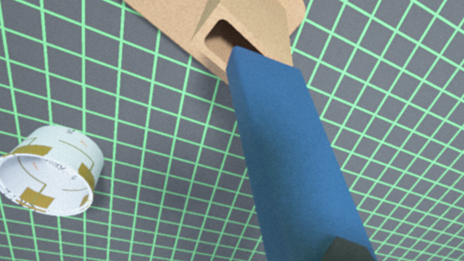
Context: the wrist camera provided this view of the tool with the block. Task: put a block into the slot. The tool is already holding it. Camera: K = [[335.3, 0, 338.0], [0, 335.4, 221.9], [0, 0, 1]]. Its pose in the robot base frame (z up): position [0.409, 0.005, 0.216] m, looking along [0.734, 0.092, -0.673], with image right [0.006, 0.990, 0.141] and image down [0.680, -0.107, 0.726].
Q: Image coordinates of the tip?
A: (264, 71)
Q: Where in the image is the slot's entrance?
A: (244, 59)
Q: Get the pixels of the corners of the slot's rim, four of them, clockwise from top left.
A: (221, 15), (284, 74), (263, 95), (201, 42)
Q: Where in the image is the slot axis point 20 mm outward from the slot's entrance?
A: (241, 84)
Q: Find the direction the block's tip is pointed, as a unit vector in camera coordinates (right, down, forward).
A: [-0.30, -0.81, 0.50]
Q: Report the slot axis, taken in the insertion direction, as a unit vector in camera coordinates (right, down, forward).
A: [-0.14, -0.73, 0.67]
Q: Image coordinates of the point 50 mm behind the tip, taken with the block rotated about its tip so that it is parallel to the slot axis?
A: (263, 154)
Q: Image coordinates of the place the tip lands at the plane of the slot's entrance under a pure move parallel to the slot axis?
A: (264, 67)
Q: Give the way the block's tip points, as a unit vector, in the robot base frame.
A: [-0.19, -0.16, -0.97]
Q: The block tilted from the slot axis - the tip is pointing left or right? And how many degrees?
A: Left, 12 degrees
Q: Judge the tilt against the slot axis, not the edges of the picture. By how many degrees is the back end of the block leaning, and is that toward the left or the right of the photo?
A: 12°, toward the right.
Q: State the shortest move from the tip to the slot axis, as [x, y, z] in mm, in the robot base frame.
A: [-3.4, -6.5, 0.0]
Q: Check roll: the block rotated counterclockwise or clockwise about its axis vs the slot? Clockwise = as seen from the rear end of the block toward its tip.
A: Counterclockwise
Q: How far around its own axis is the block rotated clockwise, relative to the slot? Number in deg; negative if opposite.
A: -19
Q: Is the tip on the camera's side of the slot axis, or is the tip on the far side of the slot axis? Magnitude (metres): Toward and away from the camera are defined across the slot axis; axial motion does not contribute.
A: Far side, 0.002 m
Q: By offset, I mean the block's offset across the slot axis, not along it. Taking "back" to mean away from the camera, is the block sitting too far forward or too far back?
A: too far back
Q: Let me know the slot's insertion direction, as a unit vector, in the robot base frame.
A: [0.00, 0.00, -1.00]
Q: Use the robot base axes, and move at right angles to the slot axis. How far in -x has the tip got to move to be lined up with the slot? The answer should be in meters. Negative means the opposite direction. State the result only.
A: 0.003
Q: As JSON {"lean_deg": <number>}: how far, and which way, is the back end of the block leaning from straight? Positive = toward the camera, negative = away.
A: {"lean_deg": -8}
